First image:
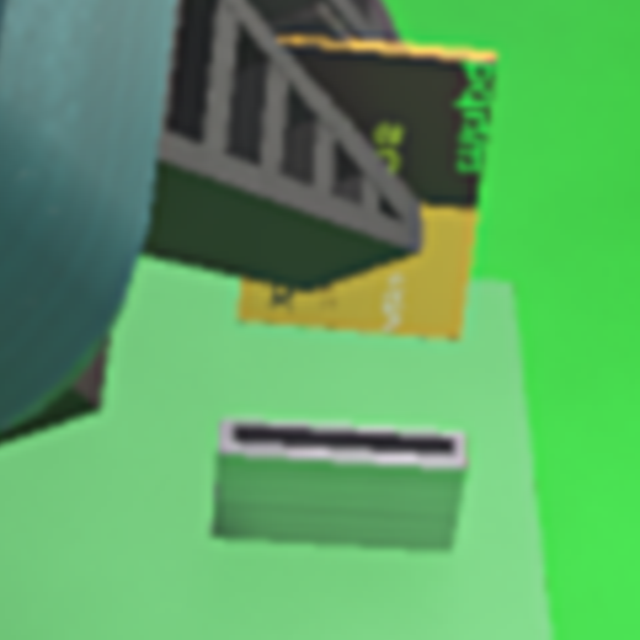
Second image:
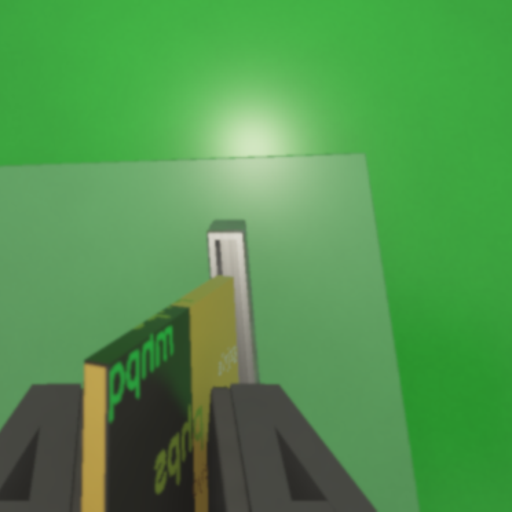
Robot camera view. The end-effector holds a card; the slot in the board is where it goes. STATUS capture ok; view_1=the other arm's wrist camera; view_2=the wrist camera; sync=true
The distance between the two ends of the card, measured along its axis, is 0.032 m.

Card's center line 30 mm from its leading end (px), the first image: (377, 64)
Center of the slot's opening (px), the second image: (233, 334)
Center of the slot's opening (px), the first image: (344, 440)
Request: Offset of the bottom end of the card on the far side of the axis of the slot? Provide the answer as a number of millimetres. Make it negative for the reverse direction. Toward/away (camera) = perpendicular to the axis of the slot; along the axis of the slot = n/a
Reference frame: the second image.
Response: 1
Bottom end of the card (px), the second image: (230, 390)
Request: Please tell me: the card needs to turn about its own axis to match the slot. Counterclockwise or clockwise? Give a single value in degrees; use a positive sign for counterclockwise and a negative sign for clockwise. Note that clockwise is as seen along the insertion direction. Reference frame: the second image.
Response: 2
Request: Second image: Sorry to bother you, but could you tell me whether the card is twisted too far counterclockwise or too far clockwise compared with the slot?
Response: Clockwise
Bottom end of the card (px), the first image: (348, 327)
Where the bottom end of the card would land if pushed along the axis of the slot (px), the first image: (334, 440)
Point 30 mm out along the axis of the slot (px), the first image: (371, 228)
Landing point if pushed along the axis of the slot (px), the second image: (235, 343)
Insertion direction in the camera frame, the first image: [-0.09, 0.79, 0.61]
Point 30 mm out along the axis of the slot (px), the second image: (221, 434)
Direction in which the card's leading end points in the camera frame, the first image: [-0.09, 0.91, 0.40]
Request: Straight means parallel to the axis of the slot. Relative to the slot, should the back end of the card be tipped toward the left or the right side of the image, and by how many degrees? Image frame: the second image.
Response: Toward the right side, 14 degrees
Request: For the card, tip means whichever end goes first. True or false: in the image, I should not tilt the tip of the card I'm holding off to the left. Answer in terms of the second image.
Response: False
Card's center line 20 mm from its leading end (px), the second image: (162, 478)
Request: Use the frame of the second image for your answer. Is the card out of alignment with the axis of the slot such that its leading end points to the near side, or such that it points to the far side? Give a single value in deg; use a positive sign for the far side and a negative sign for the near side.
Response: -2
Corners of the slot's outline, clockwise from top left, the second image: (214, 239), (236, 239), (253, 439), (228, 437)
